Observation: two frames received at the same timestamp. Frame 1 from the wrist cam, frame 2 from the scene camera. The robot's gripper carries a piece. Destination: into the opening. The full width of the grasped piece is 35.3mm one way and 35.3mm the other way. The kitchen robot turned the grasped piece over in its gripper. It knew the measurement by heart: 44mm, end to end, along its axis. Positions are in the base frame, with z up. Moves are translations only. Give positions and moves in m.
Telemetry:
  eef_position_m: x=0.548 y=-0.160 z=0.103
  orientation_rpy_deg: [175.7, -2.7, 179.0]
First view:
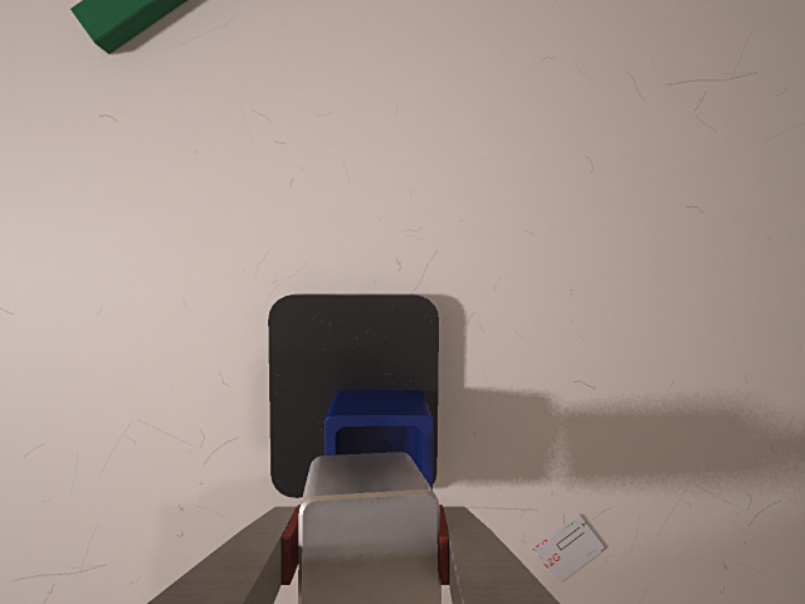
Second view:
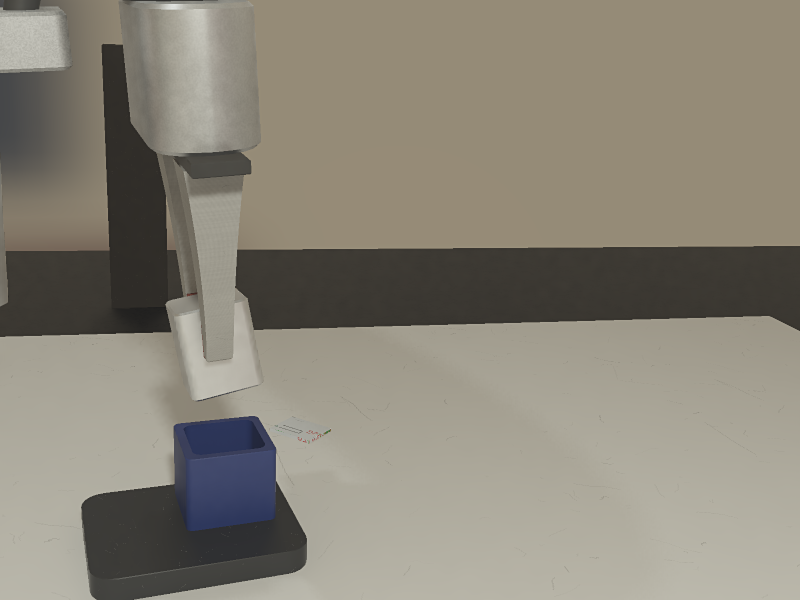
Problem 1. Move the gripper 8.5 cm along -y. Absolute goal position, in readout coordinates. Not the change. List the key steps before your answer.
Now at x=0.548 y=-0.160 z=0.103
Move by x=0.000 y=-0.085 z=0.000
x: 0.548 + 0.000 = 0.548
y: -0.160 - 0.085 = -0.245
z: 0.103 + 0.000 = 0.103
Answer: x=0.548 y=-0.245 z=0.103
